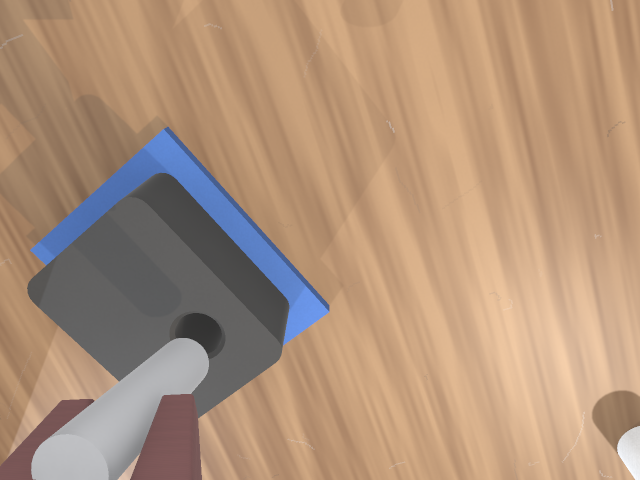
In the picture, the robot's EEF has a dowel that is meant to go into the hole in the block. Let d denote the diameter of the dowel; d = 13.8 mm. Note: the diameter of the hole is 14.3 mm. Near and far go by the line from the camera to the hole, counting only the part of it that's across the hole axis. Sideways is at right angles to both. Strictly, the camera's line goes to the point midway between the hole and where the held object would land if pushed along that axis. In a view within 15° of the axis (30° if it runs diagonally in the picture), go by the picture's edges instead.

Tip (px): (184, 362)
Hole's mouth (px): (197, 336)
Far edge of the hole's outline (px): (188, 354)
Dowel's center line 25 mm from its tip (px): (147, 398)
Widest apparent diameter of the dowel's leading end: 51 px
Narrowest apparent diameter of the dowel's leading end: 47 px
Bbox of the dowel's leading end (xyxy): [159, 337, 208, 387]
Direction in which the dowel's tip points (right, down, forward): [0.10, -0.11, 0.99]
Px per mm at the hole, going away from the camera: 2.9
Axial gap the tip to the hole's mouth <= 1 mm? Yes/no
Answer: No
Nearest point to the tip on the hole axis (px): (183, 366)
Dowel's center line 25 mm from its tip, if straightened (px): (156, 422)
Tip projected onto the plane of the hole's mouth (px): (198, 332)
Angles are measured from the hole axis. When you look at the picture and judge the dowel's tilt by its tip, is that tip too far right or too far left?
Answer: The tip is too far right.
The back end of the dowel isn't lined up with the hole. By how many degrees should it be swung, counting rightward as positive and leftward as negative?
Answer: +9.6°
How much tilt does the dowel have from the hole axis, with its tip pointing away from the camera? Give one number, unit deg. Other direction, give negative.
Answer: 10.7
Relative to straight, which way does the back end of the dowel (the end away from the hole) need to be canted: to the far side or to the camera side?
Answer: Far side
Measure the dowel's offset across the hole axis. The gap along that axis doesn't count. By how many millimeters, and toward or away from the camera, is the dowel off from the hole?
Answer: 1 mm toward the camera.
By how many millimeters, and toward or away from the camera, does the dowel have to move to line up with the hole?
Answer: 1 mm away from the camera.
